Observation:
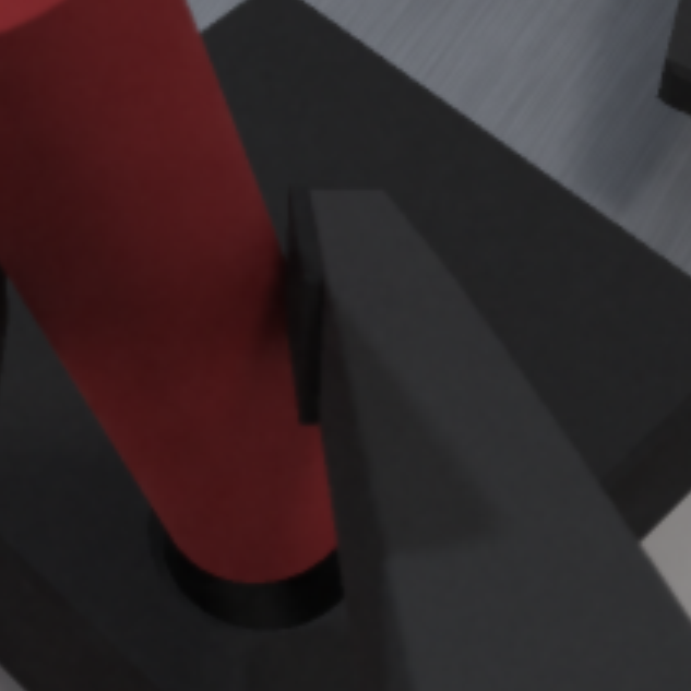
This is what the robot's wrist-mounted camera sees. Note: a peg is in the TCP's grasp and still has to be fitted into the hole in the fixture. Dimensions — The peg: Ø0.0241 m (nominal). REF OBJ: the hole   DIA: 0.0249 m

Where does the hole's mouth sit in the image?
[263, 530]

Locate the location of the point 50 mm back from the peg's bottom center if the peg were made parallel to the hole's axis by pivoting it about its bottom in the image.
[281, 223]

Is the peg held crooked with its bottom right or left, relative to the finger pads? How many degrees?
Right, 13.5 deg

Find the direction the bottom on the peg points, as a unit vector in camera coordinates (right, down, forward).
[0.24, 0.51, 0.83]

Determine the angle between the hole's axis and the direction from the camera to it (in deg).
29.0 deg

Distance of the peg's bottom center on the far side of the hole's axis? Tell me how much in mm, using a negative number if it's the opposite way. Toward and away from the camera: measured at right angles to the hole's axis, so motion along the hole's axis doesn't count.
-0.6

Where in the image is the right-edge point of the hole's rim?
[366, 540]

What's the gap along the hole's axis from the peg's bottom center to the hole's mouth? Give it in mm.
12.0 mm

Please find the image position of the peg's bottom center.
[259, 483]

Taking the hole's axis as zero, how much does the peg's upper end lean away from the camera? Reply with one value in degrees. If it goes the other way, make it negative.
-9.0

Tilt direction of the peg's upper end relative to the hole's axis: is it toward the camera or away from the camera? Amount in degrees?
Toward, 9.0 deg

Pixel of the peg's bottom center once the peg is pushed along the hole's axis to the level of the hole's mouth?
[255, 533]

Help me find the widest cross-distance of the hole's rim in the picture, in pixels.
205 px

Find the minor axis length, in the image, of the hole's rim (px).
181 px
